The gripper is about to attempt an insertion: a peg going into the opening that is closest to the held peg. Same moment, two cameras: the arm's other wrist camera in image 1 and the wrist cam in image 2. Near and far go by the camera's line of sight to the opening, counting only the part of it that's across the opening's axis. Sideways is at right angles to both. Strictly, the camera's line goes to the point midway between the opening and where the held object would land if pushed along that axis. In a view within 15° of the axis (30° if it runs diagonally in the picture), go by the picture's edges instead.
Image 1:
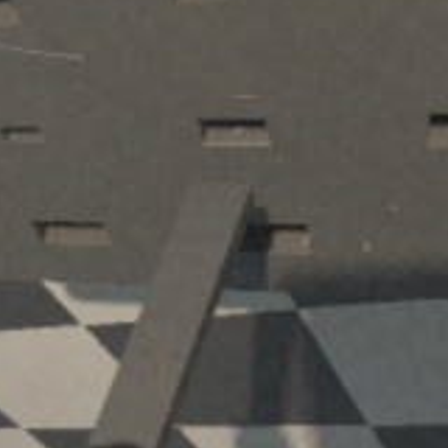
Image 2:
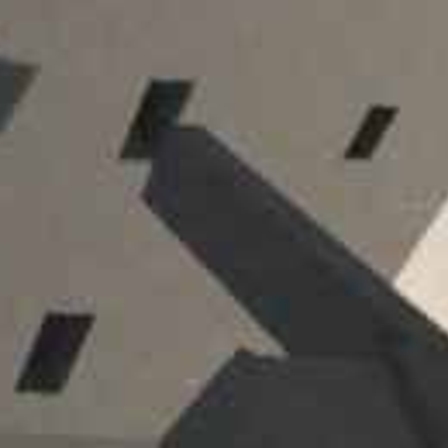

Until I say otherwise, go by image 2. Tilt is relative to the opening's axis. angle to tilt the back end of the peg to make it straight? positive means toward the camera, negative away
-5°
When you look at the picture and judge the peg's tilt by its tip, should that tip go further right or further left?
The tip should go further right.
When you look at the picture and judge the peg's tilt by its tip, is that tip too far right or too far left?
The tip is too far left.
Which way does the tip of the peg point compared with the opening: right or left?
Left
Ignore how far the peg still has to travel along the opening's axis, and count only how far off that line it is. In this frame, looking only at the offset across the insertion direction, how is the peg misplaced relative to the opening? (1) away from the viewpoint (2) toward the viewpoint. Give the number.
2
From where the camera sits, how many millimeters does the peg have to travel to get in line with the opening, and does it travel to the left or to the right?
0.9 mm, to the right
